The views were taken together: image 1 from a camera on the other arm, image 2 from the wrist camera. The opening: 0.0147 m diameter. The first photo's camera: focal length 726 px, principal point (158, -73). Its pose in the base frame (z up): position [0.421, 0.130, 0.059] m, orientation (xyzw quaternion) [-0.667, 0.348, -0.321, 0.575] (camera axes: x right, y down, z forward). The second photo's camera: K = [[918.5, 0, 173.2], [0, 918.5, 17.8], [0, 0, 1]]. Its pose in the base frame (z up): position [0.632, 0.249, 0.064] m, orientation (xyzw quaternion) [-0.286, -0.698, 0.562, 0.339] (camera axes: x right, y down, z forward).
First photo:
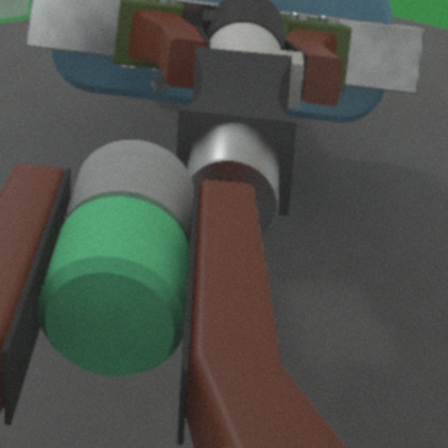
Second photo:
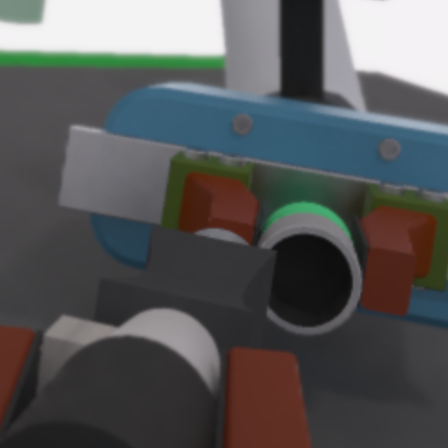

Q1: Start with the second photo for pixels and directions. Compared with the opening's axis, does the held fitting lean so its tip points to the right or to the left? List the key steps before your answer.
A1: Tip at (216, 272)
50 mm back along its center line: (141, 406)
If it were straight, that would be at (174, 378)
The difference has a component of 33.4 px to the left
At about 9.33 px/mm, that's 33.4 / 9.33 = 3.6 mm
Its tail end leans asin(3.6 / 50) = 4° that way, so its tip points to the right
Answer: Right
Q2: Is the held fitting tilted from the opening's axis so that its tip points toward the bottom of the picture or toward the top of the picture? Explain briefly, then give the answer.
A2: Tip at (216, 272)
50 mm back along its center line: (141, 406)
If it were straight, that would be at (174, 378)
The difference has a component of 30.1 px toward the bottom of the picture
At about 9.61 px/mm, that's 30.1 / 9.61 = 3.1 mm
Its tail end leans asin(3.1 / 50) = 4° that way, so its tip points toward the top of the picture
Answer: Up
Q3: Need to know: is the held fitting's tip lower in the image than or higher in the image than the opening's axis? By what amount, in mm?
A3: Higher, 0.9 mm
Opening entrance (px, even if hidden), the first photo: (135, 189)
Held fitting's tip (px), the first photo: (230, 202)
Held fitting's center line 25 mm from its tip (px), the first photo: (237, 122)
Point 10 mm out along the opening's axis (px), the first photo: (143, 150)
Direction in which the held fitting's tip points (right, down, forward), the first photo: [-0.15, 0.22, -0.96]
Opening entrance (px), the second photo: (305, 280)
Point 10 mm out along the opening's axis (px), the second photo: (306, 295)
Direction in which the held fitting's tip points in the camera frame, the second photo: [0.20, -0.01, 0.98]
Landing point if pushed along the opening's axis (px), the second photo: (216, 271)
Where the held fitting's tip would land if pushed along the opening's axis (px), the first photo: (230, 205)
